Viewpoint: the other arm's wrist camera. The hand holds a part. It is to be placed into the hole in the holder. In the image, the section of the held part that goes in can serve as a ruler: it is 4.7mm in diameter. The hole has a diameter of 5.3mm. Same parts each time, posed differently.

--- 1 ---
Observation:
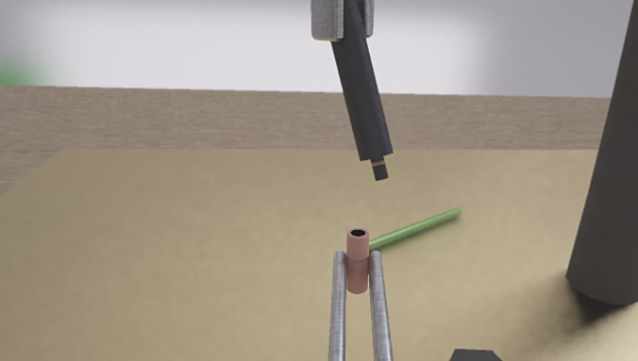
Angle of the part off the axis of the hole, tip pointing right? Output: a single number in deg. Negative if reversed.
15
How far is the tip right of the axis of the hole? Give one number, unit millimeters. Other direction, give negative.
7.7
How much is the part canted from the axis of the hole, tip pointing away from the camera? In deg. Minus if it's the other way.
-16
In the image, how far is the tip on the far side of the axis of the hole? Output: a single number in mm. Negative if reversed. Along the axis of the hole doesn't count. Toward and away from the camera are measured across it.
3.5
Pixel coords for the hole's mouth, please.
(358, 232)
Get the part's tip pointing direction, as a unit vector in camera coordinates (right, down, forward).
[0.24, 0.96, 0.12]

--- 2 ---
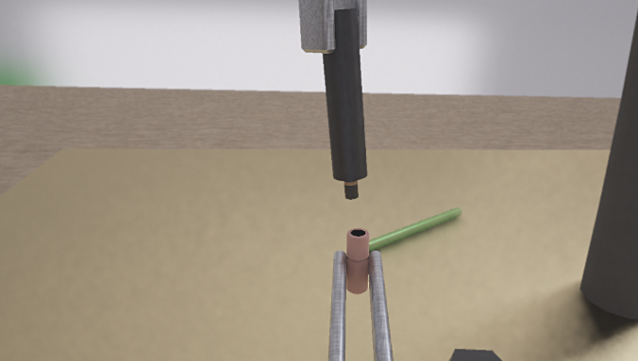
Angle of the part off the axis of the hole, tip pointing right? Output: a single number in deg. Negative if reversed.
5
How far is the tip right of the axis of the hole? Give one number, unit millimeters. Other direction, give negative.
-2.4
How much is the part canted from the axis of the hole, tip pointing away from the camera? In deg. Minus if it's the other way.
-3
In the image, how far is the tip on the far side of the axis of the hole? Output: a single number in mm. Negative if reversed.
1.8
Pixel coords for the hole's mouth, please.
(358, 232)
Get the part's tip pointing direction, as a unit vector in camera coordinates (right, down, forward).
[0.07, 0.94, 0.35]
